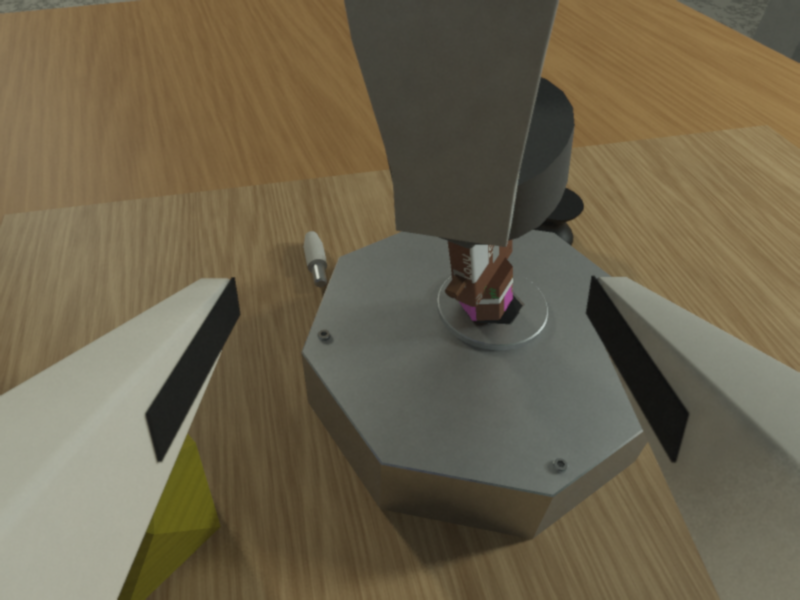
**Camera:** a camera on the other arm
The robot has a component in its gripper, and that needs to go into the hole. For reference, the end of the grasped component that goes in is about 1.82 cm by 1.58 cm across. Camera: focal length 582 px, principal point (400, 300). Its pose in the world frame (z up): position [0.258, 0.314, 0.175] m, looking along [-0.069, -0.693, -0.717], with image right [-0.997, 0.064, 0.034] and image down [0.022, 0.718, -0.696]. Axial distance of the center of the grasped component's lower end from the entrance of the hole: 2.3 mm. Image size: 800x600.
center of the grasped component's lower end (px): (485, 301)
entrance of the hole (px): (492, 302)
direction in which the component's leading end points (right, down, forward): [0.15, 0.55, 0.82]
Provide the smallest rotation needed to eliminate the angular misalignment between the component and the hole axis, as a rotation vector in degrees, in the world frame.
[10, -11, 0]
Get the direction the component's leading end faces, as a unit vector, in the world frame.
[-0.19, -0.17, -0.97]
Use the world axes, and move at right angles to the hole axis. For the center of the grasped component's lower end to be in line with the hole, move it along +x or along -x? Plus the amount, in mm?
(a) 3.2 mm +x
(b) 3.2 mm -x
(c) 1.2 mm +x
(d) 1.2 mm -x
b
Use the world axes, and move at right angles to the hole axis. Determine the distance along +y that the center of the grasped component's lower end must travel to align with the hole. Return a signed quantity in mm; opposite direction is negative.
-1.5
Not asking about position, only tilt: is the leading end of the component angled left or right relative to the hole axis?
right
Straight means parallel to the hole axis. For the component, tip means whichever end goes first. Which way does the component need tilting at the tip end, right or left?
Left
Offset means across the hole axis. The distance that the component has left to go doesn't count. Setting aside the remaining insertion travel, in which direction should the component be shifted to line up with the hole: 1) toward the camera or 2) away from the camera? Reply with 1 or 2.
2
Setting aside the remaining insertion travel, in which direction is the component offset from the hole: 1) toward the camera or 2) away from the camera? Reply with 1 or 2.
1
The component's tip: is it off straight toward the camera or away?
Away, by 12.6°.
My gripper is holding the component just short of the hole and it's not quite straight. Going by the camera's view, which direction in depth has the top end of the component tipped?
Toward the camera
